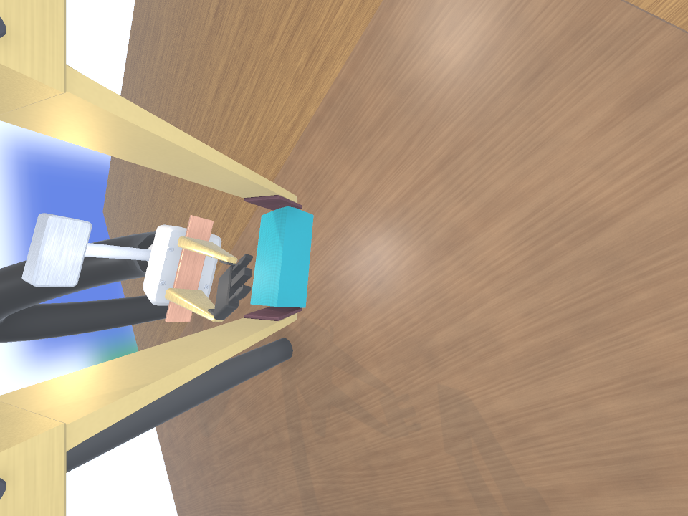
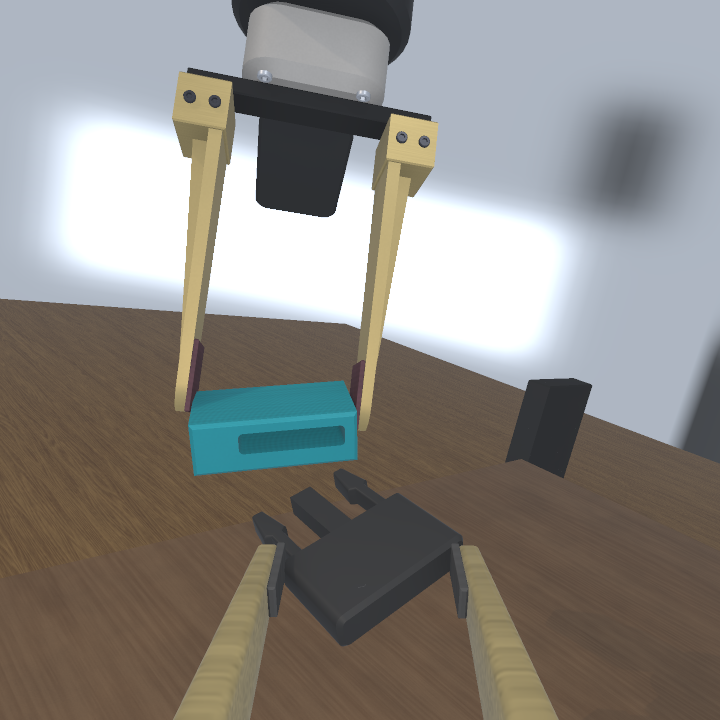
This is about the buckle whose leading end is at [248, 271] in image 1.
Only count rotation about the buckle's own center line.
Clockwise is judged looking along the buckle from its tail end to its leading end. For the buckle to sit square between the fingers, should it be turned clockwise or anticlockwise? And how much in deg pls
Clockwise, 9°

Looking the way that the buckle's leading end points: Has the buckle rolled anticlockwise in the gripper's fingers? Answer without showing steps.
Yes

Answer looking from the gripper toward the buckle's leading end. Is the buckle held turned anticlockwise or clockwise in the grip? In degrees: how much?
Anticlockwise, 9°

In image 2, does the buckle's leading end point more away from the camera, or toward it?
Away
